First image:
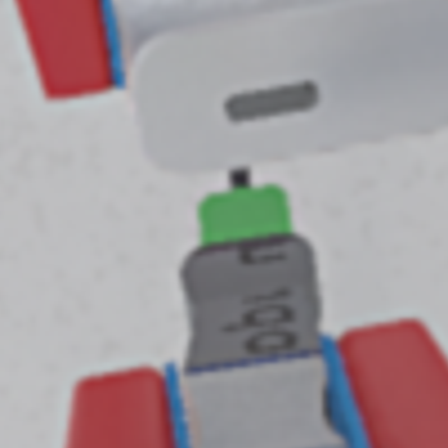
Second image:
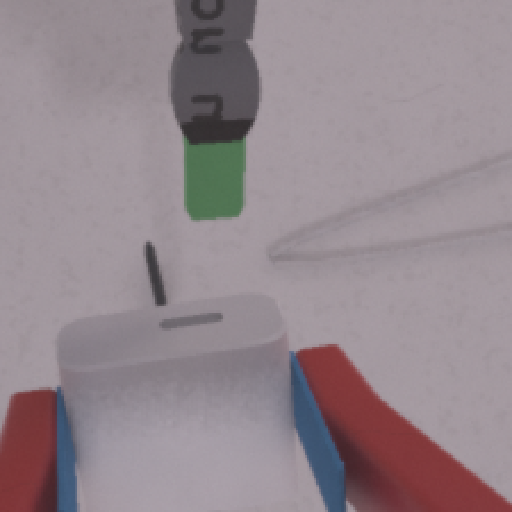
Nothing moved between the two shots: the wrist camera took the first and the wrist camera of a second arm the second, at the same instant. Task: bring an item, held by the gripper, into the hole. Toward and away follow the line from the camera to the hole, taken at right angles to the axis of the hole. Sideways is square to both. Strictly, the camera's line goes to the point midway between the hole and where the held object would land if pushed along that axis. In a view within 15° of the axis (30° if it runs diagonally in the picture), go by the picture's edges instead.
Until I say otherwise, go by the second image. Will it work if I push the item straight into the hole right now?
Not yet. Tilt the item's rear end 5° to the left, pivoting on its leading end. Move the item 5 mm to the left and 3 mm nearer to the camera. Then slide it straight in.
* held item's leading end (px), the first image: (242, 196)
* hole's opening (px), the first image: (272, 102)
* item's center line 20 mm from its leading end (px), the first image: (252, 294)
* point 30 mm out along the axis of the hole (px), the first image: (320, 223)
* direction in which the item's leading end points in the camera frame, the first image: [0.00, -0.49, 0.87]
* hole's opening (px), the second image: (191, 320)
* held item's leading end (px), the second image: (214, 216)
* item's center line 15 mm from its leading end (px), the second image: (214, 117)
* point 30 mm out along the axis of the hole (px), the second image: (168, 134)
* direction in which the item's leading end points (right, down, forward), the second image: [0.04, 0.85, 0.52]
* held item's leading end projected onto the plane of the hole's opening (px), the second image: (224, 306)
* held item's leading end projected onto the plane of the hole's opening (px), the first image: (222, 137)
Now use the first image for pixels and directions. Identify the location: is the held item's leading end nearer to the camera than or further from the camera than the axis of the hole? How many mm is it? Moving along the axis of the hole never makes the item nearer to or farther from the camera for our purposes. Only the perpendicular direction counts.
2 mm further
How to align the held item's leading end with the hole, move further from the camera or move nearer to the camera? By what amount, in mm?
2 mm nearer
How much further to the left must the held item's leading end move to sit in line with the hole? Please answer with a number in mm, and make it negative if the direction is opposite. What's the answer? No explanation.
-6
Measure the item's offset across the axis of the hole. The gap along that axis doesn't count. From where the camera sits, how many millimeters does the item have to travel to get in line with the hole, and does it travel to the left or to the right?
6 mm, to the right
